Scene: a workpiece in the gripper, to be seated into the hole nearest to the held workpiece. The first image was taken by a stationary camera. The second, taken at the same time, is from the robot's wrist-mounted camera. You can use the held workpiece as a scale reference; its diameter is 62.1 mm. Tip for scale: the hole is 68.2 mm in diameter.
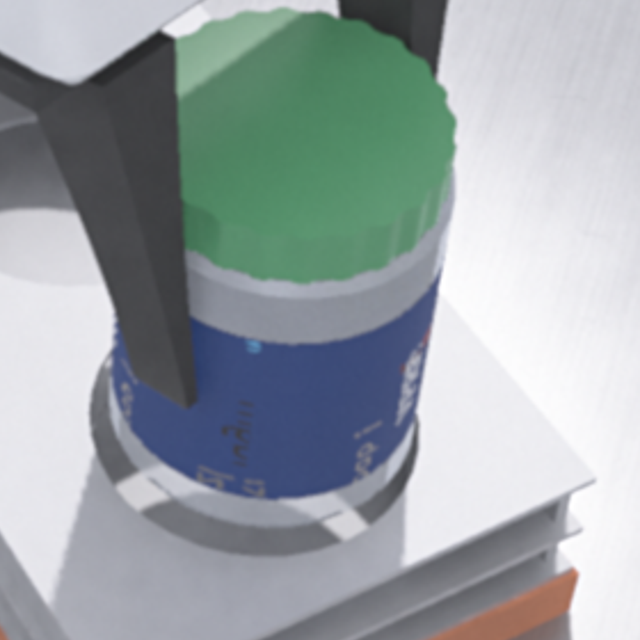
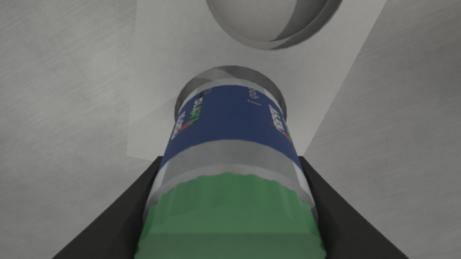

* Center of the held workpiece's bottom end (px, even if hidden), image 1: [260, 407]
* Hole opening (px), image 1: [253, 418]
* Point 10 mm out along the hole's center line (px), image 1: [257, 388]
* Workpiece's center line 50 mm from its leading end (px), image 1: [280, 245]
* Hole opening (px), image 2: [230, 120]
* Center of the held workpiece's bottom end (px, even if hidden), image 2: [230, 126]
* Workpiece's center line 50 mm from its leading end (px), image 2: [230, 187]
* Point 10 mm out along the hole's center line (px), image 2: [230, 128]
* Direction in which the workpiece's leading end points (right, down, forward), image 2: [0.00, -0.54, 0.84]
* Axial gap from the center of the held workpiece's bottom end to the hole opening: 5 mm
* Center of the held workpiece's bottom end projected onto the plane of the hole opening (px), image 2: [230, 122]
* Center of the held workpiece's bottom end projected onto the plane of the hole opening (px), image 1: [258, 423]

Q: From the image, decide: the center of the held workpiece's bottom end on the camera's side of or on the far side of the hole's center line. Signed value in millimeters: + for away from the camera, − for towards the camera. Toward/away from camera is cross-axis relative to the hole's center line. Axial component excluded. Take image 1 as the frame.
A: -1

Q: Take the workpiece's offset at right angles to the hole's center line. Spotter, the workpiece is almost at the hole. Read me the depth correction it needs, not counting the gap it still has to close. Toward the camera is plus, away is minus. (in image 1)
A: -1 mm
